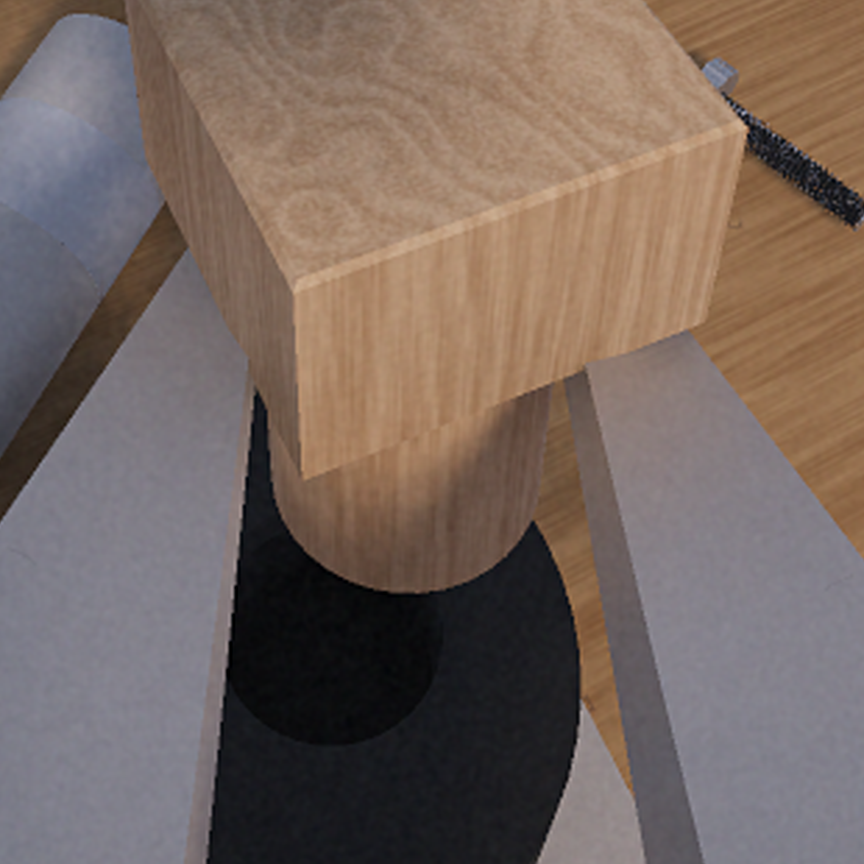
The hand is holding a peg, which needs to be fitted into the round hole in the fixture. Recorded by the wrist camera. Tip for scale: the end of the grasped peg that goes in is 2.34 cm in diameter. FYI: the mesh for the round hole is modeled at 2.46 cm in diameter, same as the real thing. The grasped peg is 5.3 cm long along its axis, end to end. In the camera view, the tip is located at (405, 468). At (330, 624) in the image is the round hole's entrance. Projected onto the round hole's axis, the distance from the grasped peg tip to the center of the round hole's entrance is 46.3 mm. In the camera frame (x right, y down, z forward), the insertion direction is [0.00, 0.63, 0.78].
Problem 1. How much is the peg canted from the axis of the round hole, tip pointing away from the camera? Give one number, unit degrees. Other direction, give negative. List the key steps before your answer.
Tip at (405, 468)
50 mm back along its center line: (417, 69)
If it were straight, that would be at (437, 137)
The difference has a component of 70.4 px away from the camera
At about 12.22 px/mm, that's 70.4 / 12.22 = 5.8 mm
Its rear end leans asin(5.8 / 50) = 7° that way, so its tip points toward the camera
Answer: -7

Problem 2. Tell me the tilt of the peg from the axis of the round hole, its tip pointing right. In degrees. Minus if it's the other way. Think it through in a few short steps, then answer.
Tip at (405, 468)
50 mm back along its center line: (417, 69)
If it were straight, that would be at (437, 137)
The difference has a component of 23.6 px left
At about 15.15 px/mm, that's 23.6 / 15.15 = 1.6 mm
Its rear end leans asin(1.6 / 50) = 2° that way, so its tip points right
Answer: 2

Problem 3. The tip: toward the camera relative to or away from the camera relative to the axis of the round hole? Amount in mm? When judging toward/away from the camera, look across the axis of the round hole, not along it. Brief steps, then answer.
Tip at (405, 468), round hole at (330, 624)
Gap along the axis ≈ 46.3 mm
Pushed straight in, it lands at (387, 653)
Its miss has a component of 24.8 px toward the camera
Scale that way ≈ 9.26 px/mm
Offset = 24.8 / 9.26 = 2.7 mm
Answer: Toward, 2.7 mm
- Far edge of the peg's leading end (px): (411, 356)
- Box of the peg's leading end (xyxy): [271, 356, 539, 592]
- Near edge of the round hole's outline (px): (322, 740)
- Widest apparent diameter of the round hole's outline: 226 px
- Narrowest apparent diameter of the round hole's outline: 223 px
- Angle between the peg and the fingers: 66°
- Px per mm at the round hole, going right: 9.2
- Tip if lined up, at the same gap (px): (335, 434)
